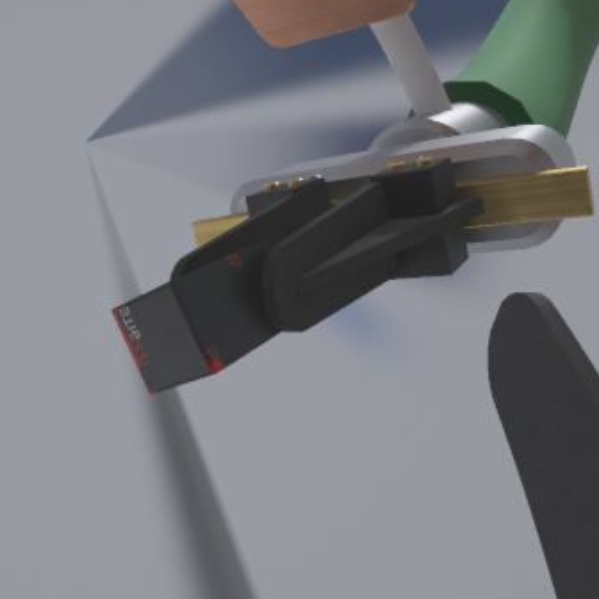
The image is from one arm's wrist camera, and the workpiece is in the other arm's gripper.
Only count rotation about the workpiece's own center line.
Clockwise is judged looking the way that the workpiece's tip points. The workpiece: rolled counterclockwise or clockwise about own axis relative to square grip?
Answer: Clockwise
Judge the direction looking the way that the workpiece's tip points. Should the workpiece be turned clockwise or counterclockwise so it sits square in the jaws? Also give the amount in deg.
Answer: Counterclockwise, 15°
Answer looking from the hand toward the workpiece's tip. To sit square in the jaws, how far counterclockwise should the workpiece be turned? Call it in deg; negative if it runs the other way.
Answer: 15
